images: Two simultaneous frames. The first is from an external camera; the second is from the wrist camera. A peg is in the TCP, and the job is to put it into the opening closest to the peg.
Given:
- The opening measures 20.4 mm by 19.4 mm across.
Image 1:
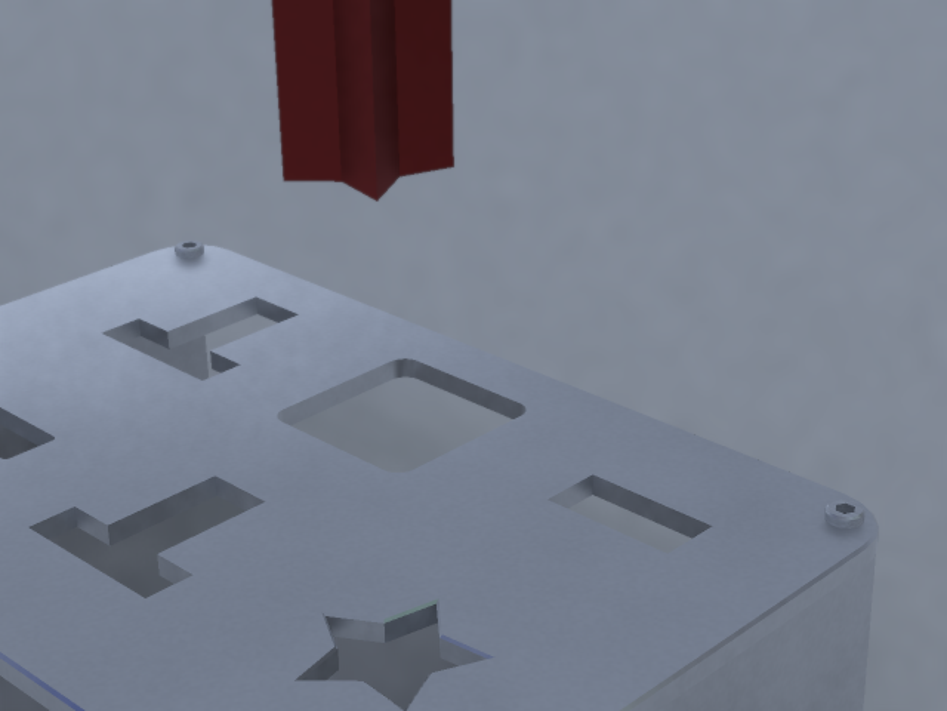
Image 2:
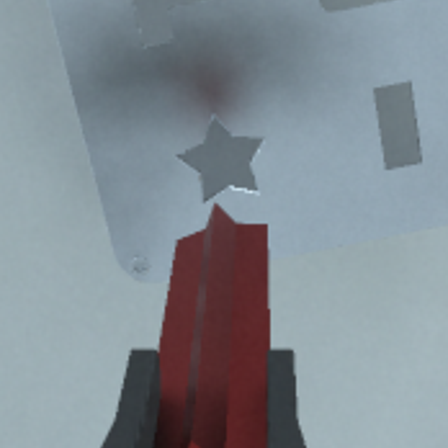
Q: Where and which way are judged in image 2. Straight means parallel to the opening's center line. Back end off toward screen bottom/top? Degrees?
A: Toward screen bottom, 5°

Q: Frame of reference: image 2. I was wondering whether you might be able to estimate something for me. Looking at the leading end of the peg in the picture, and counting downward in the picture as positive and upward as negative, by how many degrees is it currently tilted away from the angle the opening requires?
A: -5°

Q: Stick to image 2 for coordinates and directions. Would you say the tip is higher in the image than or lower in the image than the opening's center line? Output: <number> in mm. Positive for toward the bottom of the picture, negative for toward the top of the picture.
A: 0

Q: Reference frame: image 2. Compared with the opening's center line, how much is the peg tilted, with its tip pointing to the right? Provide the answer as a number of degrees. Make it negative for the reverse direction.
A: 3

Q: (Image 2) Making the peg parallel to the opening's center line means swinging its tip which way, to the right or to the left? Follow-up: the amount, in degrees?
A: Left, 3°
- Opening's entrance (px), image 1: (391, 650)
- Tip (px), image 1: (365, 162)
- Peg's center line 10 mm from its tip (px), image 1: (361, 64)
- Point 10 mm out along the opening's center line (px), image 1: (387, 571)
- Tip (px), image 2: (225, 245)
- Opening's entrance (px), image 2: (223, 161)
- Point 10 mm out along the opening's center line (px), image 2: (224, 173)
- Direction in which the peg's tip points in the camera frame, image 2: [0.00, -0.45, 0.89]
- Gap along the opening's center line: 56 mm
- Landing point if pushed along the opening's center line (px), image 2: (221, 163)
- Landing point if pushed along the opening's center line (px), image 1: (388, 653)

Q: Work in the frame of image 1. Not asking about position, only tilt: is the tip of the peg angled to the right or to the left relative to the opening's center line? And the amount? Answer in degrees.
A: 0°
